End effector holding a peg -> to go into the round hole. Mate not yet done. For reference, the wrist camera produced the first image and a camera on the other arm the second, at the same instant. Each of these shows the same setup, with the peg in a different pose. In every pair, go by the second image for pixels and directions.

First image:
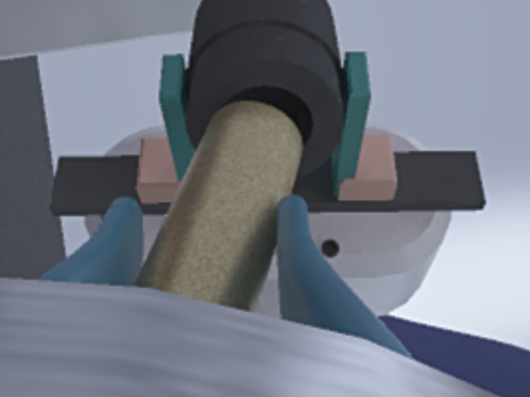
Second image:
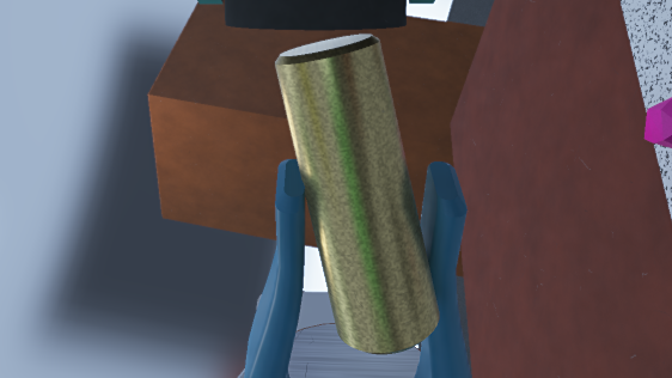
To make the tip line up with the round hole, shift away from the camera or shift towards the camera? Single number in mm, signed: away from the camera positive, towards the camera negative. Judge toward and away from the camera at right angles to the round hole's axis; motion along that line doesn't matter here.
0.1
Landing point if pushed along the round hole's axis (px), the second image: (325, 24)

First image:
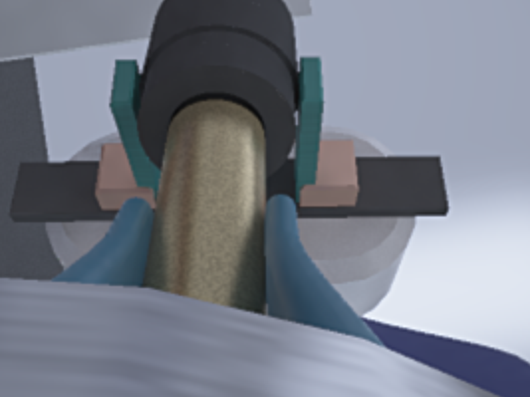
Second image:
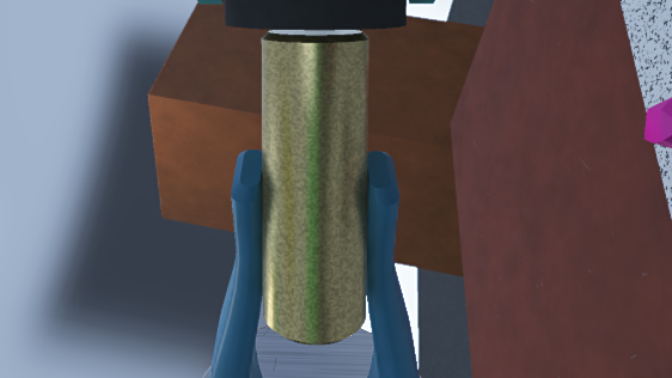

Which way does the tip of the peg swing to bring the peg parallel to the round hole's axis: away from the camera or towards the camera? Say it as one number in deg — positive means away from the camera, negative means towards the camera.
0

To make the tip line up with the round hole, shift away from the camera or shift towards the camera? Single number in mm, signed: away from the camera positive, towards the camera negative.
0.0
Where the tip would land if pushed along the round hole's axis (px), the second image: (315, 24)

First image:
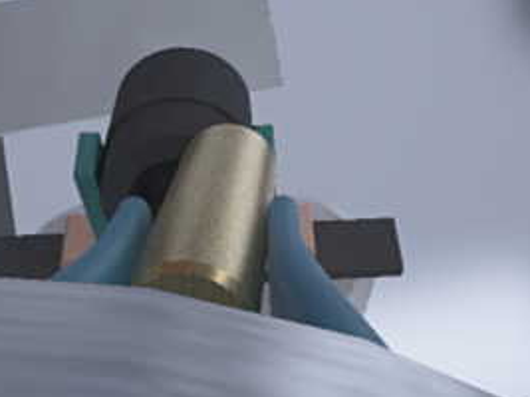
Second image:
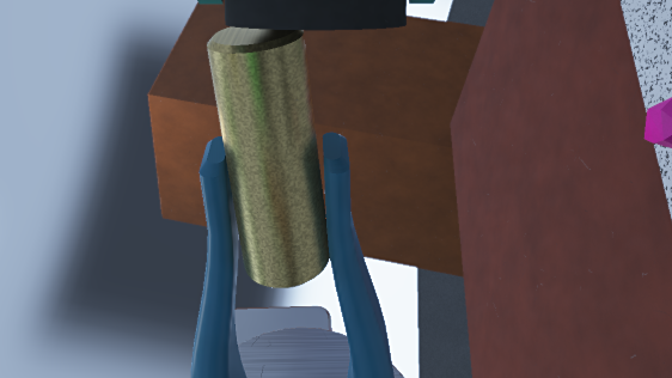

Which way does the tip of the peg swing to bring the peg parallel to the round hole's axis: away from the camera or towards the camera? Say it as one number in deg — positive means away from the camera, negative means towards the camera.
11

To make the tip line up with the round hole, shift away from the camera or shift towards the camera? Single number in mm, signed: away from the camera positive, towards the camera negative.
-10.3
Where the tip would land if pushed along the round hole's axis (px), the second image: (254, 21)
